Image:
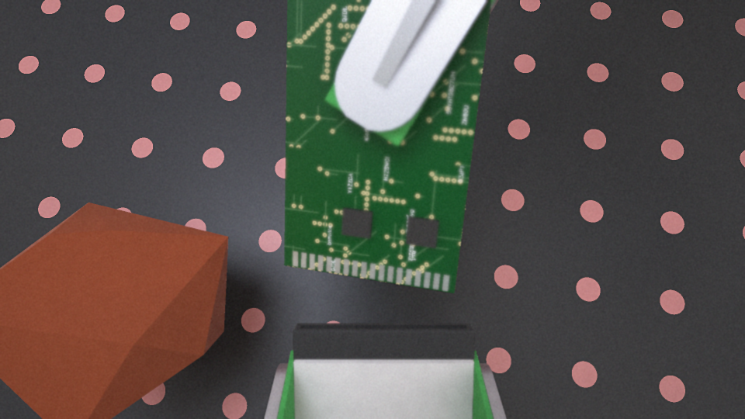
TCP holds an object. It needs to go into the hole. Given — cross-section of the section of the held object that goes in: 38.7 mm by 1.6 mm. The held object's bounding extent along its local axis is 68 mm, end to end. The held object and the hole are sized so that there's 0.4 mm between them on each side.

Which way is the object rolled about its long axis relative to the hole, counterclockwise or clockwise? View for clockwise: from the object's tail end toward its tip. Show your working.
Across its tip, its midline runs from (285, 264) to (454, 292)
Matched to the hole, that would run from (280, 272) to (453, 283)
So it's rolled about 13° clockwise
=> Clockwise
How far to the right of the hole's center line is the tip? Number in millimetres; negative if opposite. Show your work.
Tip at (366, 277), hole at (383, 326)
Gap along the axis ≈ 13.4 mm
Pushed straight in, it lands at (367, 335)
Its miss has a component of 16.7 px left
Scale that way ≈ 4.33 px/mm
Offset = 16.7 / 4.33 = 3.9 mm
=> -3.9
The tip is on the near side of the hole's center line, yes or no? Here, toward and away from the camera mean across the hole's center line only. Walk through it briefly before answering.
Tip at (366, 277), hole at (383, 326)
Gap along the axis ≈ 13.4 mm
Pushed straight in, it lands at (367, 335)
Its miss has a component of 8.7 px to the near side
Scale that way ≈ 1.65 px/mm
Offset = 8.7 / 1.65 = 5.3 mm
=> Yes
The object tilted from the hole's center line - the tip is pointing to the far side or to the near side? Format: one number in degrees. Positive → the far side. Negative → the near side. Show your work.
If it were straight, the object would be seen about 74° from end-on
It's seen about 65° from end-on
Its tail end leans 74 - 65 = 9° to the near side, so its tip points to the far side
=> 9
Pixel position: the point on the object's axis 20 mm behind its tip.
(372, 191)
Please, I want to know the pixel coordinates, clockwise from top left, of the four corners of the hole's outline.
(301, 324), (466, 324), (468, 328), (299, 328)
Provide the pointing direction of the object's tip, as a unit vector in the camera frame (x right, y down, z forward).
[-0.06, 0.95, 0.29]
